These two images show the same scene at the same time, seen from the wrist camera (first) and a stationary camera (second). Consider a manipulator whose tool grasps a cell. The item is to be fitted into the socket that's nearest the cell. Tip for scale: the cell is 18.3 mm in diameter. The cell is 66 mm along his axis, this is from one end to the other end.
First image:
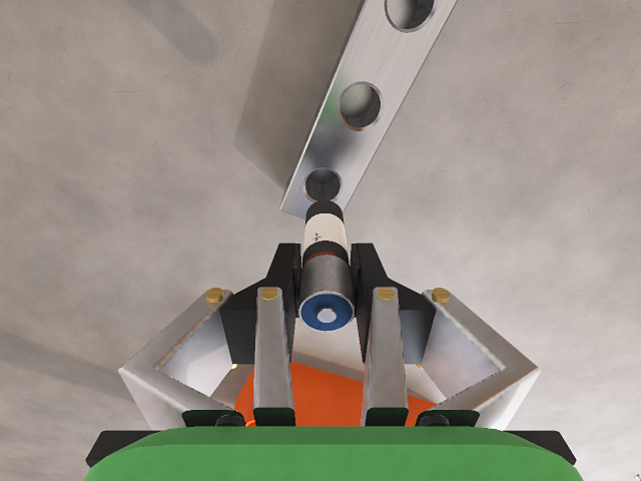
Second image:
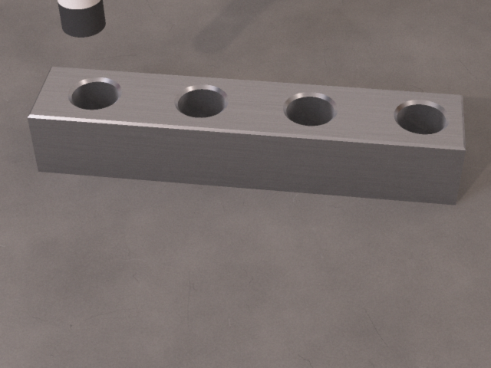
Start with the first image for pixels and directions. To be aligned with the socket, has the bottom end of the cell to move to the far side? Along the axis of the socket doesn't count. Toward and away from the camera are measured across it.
No
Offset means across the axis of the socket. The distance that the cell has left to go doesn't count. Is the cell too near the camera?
No
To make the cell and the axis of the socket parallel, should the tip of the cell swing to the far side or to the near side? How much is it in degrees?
0°
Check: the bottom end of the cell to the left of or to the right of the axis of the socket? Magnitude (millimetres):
0.6 mm right
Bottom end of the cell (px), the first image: (324, 216)
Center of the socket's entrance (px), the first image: (322, 186)
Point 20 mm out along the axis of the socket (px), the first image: (323, 201)
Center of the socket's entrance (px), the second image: (95, 93)
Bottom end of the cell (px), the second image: (84, 25)
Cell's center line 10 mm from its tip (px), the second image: (80, 5)
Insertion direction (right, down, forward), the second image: [0.01, 0.74, 0.67]
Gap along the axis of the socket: 35.9 mm
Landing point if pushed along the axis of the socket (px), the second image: (93, 94)
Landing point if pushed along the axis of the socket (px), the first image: (323, 187)
